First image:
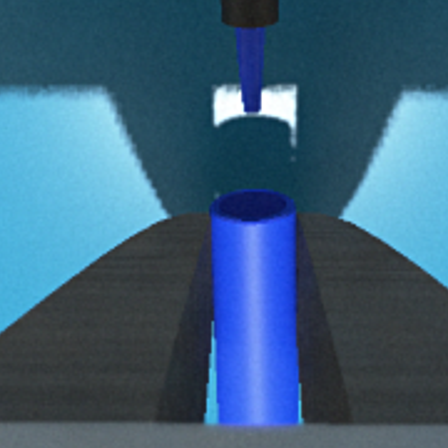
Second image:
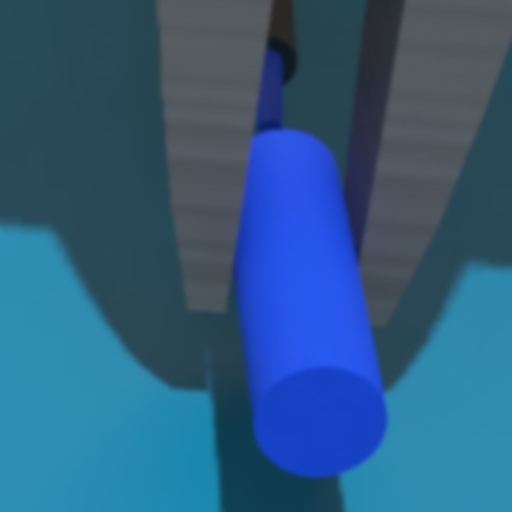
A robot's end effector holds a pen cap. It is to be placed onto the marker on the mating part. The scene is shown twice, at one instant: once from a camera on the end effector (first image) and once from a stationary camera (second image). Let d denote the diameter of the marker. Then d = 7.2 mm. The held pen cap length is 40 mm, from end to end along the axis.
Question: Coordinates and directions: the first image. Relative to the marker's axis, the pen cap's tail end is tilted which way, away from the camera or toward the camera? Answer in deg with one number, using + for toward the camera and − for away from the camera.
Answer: 6

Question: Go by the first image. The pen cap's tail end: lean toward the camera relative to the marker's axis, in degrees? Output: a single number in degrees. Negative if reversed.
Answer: 6

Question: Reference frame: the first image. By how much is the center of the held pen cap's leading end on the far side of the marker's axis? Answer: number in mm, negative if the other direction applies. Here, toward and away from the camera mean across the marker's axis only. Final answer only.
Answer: -2.2

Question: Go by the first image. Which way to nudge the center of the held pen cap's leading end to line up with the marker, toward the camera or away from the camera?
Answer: away
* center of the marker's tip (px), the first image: (251,110)
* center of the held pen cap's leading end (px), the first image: (252,204)
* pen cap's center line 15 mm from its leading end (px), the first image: (255,317)
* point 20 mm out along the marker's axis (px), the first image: (254,257)
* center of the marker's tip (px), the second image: (270,129)
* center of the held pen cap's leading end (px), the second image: (279,179)
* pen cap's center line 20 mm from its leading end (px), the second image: (299,294)
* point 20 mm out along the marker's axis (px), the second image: (283,256)
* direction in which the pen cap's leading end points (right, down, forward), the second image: [0.09, -0.51, 0.86]
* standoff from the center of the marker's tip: 11.3 mm
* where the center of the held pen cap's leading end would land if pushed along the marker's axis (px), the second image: (272,109)
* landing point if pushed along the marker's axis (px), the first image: (250,117)
